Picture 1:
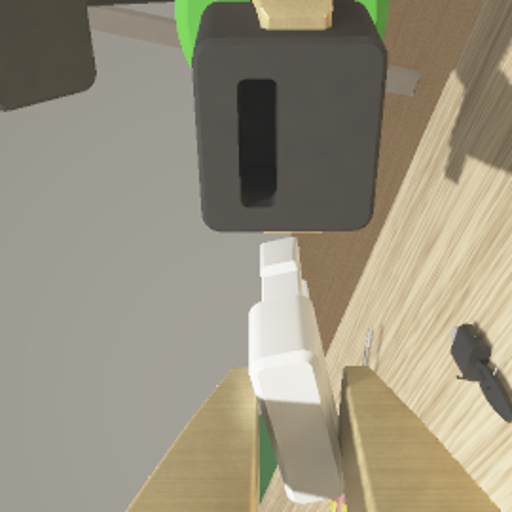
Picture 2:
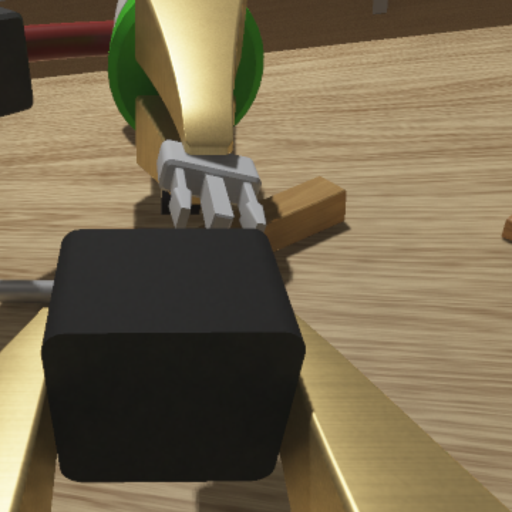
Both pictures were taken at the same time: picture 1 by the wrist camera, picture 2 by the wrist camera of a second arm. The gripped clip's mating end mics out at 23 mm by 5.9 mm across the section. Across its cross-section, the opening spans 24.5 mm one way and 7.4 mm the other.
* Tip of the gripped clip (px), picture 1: (291, 293)
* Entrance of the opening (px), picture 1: (258, 146)
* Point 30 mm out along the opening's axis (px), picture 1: (258, 219)
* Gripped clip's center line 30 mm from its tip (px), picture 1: (300, 406)
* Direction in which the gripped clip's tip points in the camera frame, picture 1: [-0.01, -0.64, 0.77]
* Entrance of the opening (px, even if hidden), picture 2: (165, 280)
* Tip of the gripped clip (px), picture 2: (220, 227)
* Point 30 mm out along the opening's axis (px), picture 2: (160, 204)
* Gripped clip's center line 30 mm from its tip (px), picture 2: (207, 172)
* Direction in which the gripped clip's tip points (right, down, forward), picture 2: [0.02, 0.66, -0.75]
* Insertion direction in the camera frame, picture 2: [0.01, 0.66, -0.75]
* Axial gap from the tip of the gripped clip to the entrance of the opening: 29 mm
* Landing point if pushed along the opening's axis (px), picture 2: (238, 302)
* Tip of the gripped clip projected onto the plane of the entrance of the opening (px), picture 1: (285, 216)
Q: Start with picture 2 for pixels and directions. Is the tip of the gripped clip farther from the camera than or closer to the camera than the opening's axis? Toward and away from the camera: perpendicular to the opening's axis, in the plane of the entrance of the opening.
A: Farther
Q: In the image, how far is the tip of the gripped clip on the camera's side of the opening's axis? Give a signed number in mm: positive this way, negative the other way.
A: -8
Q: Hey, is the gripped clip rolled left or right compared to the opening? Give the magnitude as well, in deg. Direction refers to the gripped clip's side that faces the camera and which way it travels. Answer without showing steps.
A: Right, 13°
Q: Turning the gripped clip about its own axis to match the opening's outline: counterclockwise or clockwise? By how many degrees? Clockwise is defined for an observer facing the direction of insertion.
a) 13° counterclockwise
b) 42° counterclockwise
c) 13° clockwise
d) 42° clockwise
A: c
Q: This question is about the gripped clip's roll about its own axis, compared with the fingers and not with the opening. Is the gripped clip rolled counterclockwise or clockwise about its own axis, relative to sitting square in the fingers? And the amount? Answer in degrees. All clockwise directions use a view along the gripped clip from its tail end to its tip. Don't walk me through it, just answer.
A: Counterclockwise, 13°
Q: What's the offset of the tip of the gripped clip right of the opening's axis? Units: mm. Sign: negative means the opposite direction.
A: 13
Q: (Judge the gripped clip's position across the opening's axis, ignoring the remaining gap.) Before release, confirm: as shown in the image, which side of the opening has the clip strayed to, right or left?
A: Right
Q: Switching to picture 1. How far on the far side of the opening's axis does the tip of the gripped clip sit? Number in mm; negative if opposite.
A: 14
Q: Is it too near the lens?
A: No
